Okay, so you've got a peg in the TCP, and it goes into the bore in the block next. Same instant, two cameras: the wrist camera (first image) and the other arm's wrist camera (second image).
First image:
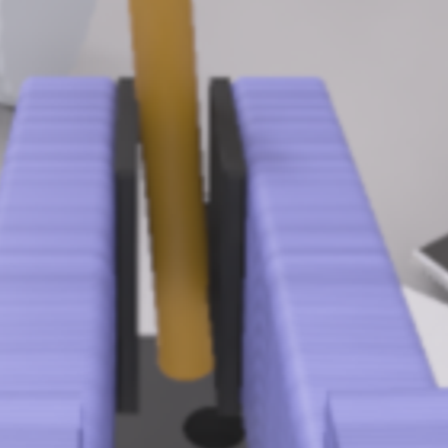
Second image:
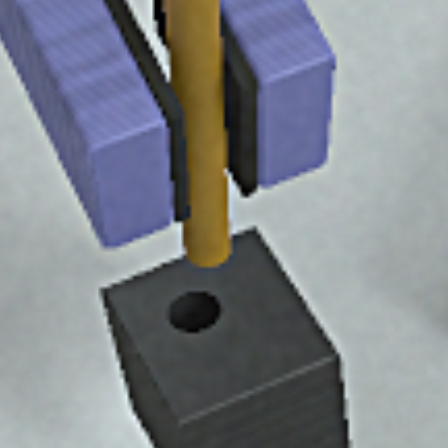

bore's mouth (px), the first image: (215, 428)
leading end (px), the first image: (187, 367)
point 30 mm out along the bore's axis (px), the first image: (225, 200)
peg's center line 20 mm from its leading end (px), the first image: (175, 204)
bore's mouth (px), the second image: (194, 311)
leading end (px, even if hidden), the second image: (207, 253)
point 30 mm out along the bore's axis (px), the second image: (157, 133)
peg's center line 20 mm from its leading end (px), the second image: (199, 131)
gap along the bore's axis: 8.9 mm
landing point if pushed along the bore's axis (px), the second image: (216, 302)
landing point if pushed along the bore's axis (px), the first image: (185, 429)

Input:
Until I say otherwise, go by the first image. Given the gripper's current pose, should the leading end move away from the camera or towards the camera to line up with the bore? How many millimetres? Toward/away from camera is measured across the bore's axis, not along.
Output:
0.2 mm away

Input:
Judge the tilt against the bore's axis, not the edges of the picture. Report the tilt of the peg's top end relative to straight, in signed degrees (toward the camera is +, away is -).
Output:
-3°

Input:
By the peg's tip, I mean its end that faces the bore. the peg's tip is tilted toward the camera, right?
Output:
yes

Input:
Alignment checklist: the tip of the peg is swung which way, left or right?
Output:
right

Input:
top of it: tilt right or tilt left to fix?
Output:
right
